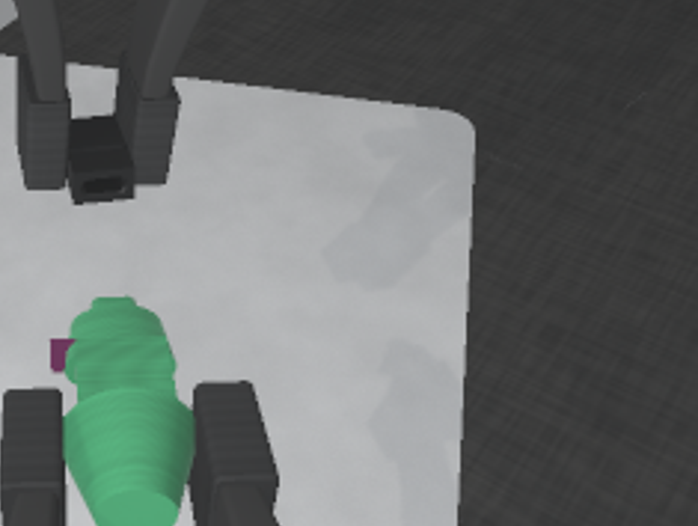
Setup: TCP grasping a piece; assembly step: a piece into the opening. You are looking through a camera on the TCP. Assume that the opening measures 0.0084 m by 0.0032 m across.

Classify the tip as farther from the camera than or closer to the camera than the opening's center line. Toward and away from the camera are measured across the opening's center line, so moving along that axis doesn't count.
Farther

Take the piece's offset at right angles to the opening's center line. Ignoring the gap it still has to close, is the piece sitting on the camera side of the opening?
No

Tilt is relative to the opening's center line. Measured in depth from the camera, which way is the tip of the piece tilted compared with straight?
Away from the camera

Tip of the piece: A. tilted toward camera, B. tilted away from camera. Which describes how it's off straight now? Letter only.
B

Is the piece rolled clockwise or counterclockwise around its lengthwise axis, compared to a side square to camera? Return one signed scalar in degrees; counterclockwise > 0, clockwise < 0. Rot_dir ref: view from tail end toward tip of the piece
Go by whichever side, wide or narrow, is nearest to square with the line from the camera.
-5
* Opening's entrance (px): [104, 186]
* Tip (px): [113, 303]
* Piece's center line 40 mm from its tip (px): [130, 463]
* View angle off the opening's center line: 32°
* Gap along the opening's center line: 26.9 mm
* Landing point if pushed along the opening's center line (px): [89, 220]
